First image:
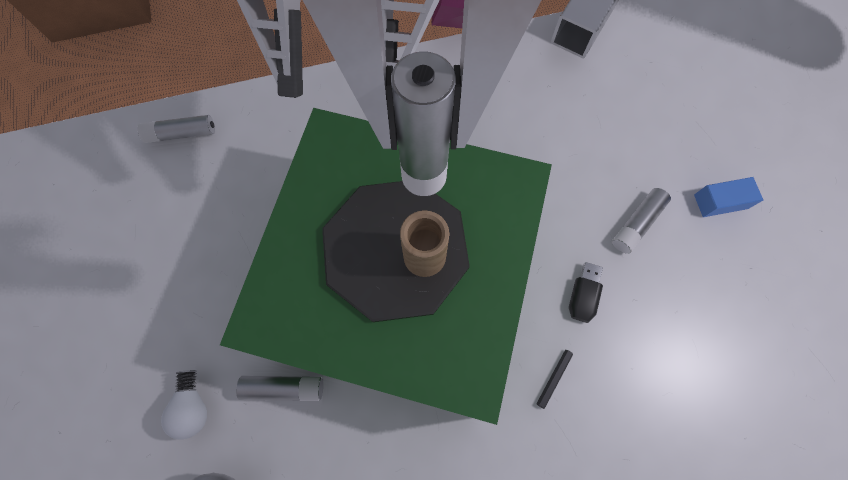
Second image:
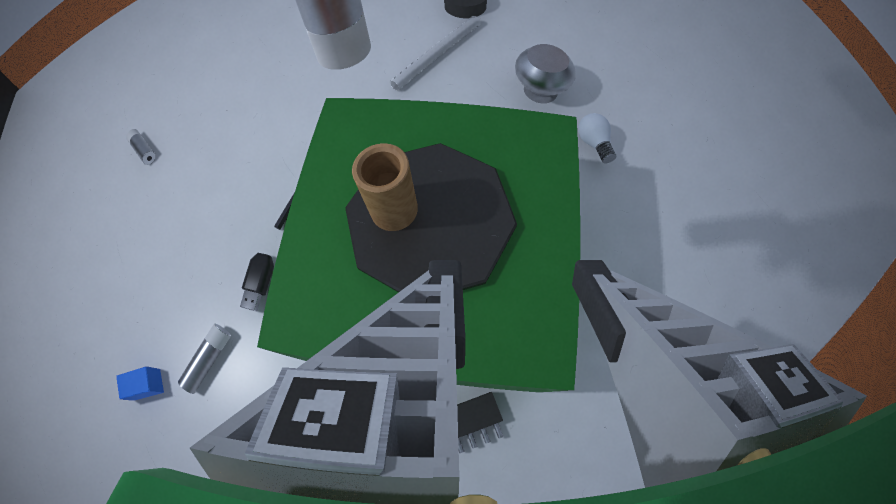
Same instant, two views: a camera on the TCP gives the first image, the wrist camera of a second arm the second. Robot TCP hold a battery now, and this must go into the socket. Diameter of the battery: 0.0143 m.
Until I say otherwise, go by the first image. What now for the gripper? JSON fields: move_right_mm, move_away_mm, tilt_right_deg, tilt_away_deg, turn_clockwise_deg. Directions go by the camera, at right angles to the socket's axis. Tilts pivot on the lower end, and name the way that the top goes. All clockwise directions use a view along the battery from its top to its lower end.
{"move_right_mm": 0.0, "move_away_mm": 0.0, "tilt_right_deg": 0, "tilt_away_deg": 0, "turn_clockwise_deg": 0}

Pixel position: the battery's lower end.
(424, 175)

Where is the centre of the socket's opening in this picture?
(424, 233)

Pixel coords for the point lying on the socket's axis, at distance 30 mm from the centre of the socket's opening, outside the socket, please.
(424, 207)

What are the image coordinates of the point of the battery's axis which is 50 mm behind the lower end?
(423, 77)

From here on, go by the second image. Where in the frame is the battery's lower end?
(344, 51)

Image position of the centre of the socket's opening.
(380, 166)

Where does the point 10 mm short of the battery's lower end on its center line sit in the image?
(335, 22)

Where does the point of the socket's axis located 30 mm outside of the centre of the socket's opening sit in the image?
(363, 116)

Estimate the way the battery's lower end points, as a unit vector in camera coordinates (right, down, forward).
[0.03, 0.34, 0.94]

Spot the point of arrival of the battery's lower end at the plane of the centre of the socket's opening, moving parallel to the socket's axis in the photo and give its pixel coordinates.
(380, 166)

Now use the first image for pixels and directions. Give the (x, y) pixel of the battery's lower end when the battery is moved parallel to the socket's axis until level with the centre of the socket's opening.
(424, 233)
